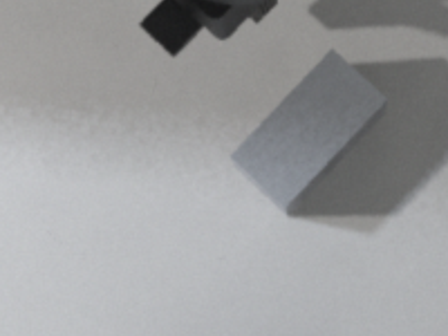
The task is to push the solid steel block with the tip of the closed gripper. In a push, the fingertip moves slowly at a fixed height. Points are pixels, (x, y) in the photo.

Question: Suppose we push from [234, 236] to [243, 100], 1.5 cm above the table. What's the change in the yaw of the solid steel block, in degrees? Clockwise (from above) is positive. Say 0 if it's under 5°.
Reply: 41
